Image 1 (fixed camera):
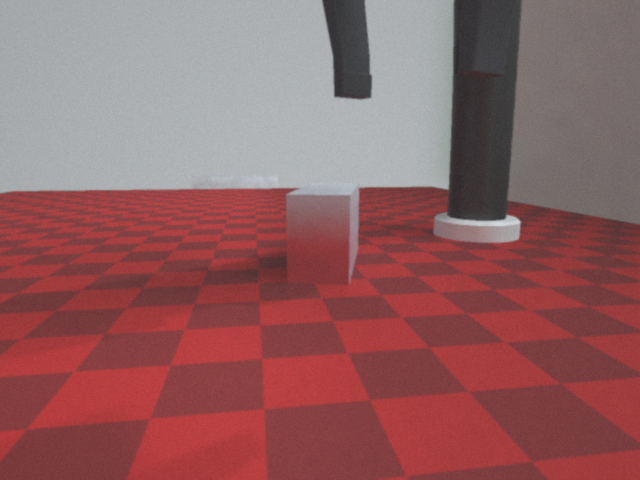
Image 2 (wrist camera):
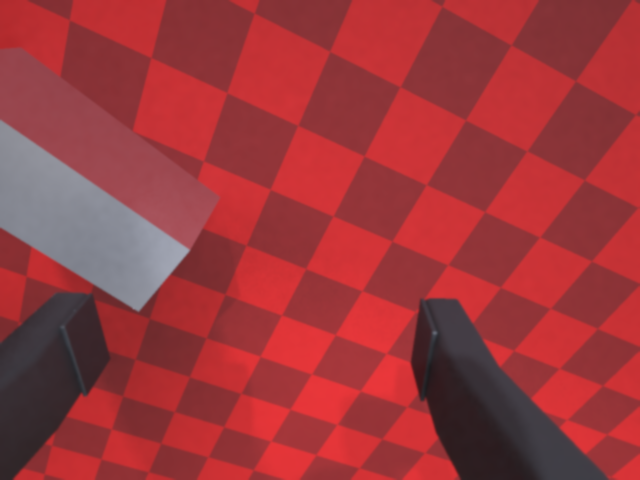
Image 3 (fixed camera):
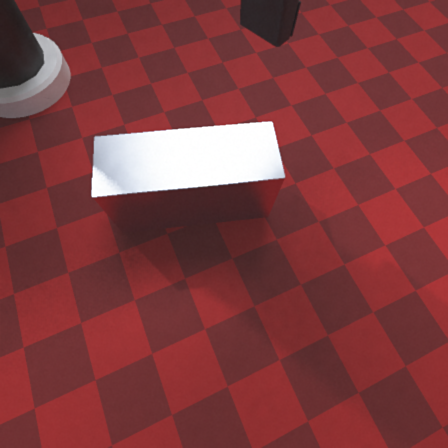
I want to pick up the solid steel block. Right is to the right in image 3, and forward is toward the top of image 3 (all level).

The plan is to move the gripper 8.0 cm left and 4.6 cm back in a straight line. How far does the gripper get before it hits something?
All the way
